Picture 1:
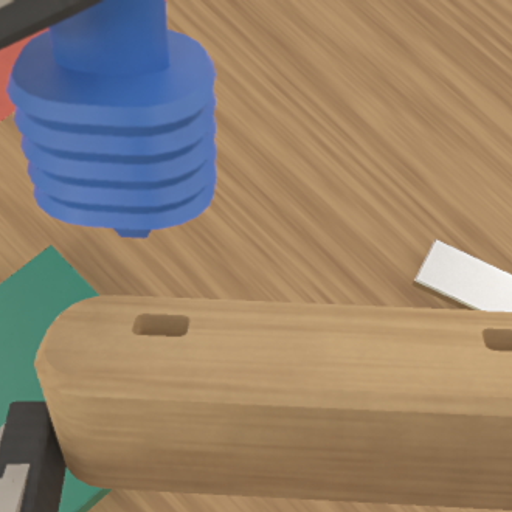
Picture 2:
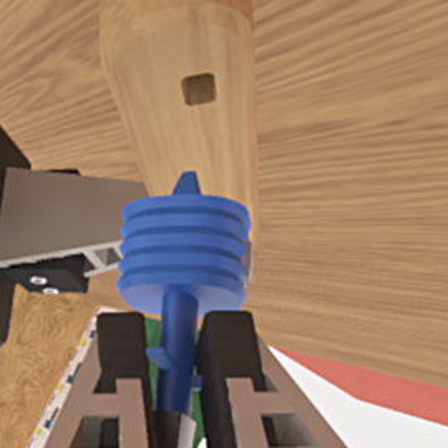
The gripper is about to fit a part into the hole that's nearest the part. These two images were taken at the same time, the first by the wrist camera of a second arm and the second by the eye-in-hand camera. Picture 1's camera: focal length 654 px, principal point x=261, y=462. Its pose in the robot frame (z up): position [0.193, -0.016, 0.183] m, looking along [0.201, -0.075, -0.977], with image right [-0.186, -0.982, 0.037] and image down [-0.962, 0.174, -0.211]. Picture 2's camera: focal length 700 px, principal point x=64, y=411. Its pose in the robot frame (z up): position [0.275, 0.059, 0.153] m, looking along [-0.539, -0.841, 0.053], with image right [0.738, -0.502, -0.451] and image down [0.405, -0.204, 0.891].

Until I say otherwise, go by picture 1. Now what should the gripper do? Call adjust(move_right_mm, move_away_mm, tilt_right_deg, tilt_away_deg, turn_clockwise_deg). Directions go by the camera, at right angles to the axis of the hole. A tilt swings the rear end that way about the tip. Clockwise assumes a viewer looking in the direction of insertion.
adjust(1.4, 1.1, -1, 7, 2)

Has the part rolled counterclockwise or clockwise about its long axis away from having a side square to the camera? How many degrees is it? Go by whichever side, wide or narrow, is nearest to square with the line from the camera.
13° clockwise

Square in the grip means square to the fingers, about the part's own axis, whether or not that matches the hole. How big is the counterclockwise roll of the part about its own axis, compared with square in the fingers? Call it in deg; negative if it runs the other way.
18

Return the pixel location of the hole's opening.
x=161, y=324

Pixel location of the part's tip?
x=134, y=232

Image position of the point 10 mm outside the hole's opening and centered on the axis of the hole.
x=150, y=241

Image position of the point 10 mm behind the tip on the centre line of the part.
x=120, y=129

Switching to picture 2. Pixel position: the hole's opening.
x=199, y=90

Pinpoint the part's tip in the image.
x=190, y=176

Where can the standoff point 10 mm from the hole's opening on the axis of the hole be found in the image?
x=202, y=165

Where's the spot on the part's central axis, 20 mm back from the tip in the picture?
x=177, y=341

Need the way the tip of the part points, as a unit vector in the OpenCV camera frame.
[0.09, -0.99, 0.09]

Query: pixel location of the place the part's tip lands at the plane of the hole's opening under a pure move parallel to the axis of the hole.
x=186, y=86

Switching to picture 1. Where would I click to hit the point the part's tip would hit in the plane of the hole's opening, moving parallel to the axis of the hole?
x=149, y=332

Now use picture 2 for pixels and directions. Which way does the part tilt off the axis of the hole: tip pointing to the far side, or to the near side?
Near side

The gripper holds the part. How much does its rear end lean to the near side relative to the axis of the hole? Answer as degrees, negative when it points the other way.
-3
